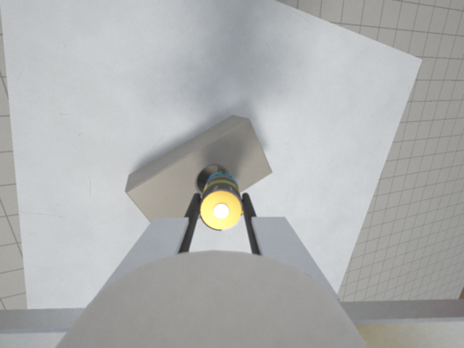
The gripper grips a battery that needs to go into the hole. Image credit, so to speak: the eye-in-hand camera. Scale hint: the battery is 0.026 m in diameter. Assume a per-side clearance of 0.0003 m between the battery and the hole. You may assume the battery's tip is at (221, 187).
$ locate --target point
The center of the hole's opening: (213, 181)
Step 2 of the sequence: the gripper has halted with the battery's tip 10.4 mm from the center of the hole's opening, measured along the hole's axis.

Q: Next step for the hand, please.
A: Swing the battery's rear end 17° right and 7° toward the bottom of the picture, pivoting on its leading end. Shift the battery 0.0044 m left and 0.0015 m toward the top of the picture. Then push it straight in.
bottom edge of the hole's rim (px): (213, 196)
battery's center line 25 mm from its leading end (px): (221, 197)
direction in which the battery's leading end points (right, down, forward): [-0.04, -0.21, 0.98]
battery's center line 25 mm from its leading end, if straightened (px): (232, 200)
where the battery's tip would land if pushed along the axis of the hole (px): (218, 182)
